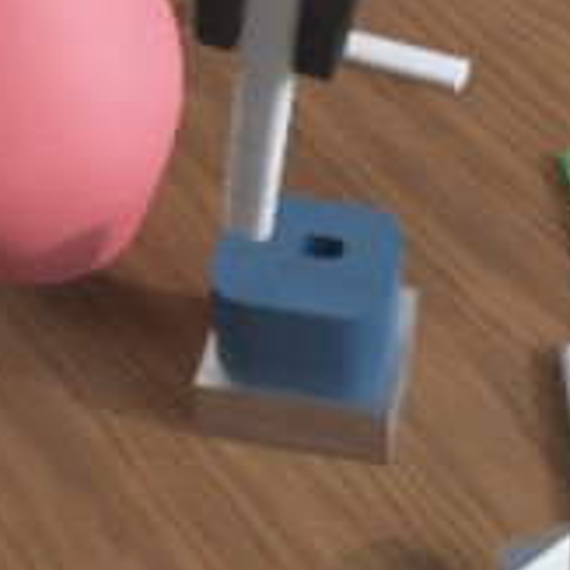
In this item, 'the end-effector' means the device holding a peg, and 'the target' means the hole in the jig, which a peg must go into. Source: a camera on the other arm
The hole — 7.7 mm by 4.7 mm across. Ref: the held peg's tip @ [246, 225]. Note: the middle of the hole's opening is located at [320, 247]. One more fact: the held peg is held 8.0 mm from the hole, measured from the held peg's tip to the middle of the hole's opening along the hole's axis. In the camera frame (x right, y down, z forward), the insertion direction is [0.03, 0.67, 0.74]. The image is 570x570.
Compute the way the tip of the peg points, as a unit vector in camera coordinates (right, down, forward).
[-0.09, 0.48, 0.87]

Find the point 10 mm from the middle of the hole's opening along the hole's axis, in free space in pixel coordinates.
[319, 200]

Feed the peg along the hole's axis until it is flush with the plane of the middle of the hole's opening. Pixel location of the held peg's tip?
[249, 262]

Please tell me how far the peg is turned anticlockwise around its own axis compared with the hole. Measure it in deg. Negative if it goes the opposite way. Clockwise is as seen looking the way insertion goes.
-4.0

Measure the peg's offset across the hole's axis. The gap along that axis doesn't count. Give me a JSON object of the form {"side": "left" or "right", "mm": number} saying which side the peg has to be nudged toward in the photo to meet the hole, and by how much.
{"side": "right", "mm": 10.9}

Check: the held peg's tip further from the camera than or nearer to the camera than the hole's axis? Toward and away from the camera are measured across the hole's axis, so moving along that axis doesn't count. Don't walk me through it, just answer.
nearer

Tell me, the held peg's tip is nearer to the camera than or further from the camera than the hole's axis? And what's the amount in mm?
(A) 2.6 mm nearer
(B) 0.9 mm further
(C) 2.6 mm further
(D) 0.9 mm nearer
A

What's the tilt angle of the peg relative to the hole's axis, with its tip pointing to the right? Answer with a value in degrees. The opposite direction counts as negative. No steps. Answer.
-6.4

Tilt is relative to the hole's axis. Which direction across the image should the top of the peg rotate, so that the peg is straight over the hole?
Left

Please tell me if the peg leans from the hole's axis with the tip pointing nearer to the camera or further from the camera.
further

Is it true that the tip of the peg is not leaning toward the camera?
Yes
